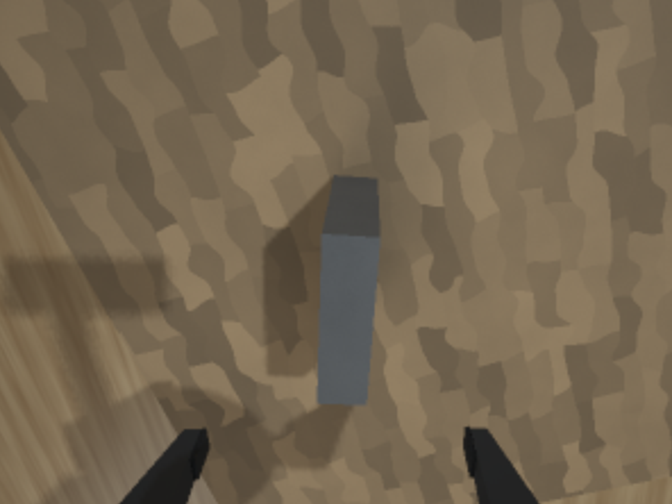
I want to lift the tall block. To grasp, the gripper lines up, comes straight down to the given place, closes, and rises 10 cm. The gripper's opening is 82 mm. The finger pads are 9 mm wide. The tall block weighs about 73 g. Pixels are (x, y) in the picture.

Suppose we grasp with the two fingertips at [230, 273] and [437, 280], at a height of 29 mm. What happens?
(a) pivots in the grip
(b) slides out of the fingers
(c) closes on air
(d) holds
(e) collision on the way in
d
